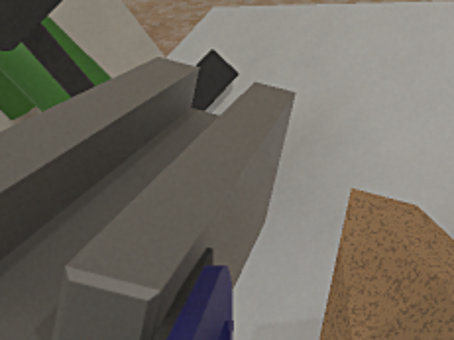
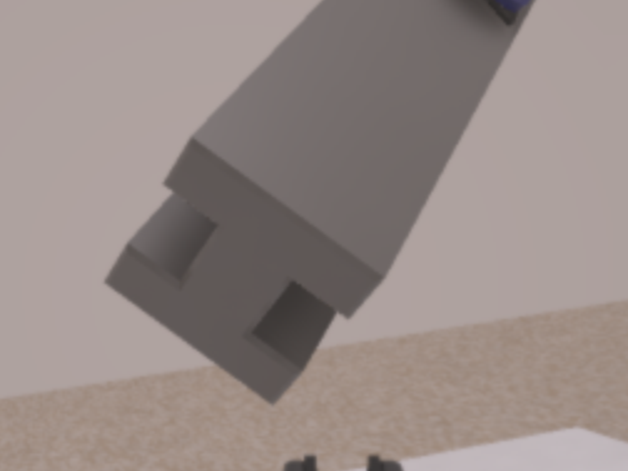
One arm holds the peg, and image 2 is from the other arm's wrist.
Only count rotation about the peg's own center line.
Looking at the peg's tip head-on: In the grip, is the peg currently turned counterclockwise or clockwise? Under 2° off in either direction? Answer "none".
counterclockwise
